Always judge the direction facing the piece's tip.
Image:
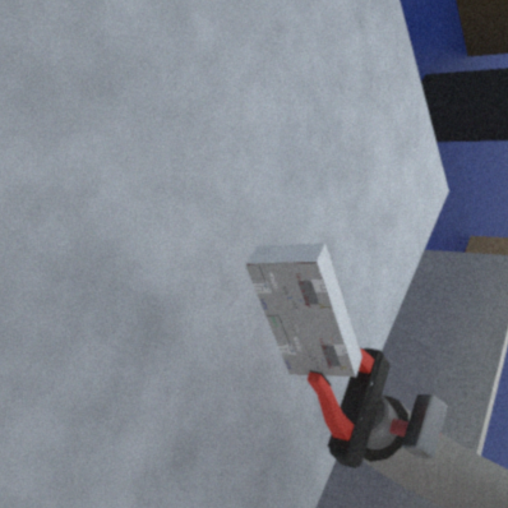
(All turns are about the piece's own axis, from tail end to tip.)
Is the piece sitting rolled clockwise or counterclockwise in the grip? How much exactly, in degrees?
counterclockwise, 10 deg
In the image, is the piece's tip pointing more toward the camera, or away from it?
toward
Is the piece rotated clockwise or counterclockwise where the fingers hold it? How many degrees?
counterclockwise, 10 deg
